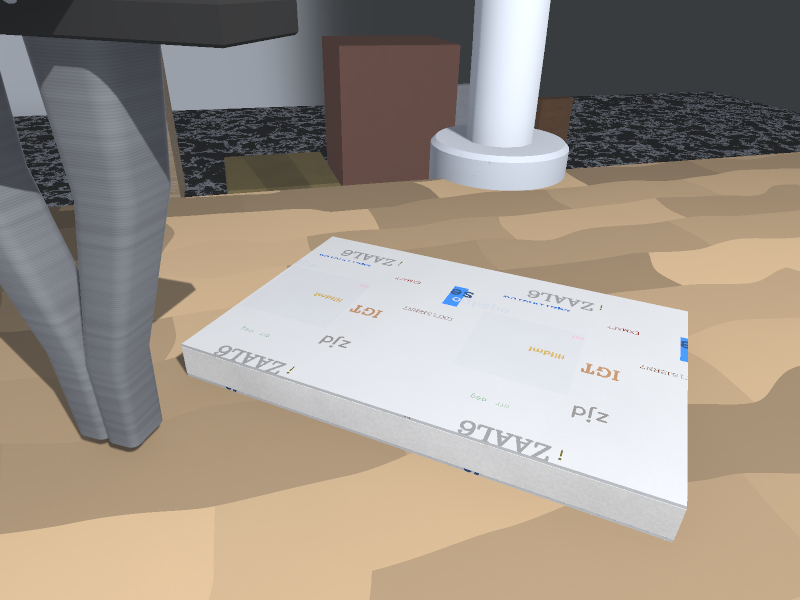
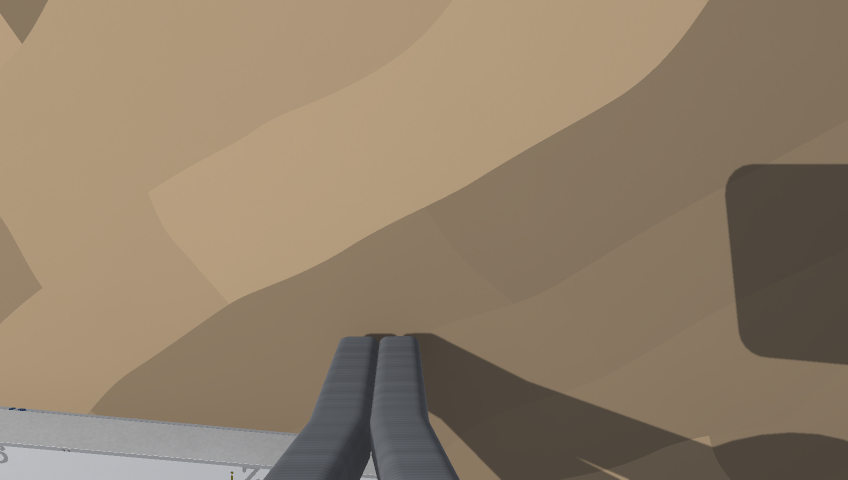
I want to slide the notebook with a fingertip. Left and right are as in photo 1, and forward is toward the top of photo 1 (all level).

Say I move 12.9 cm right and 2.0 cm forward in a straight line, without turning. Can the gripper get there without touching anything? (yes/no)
no
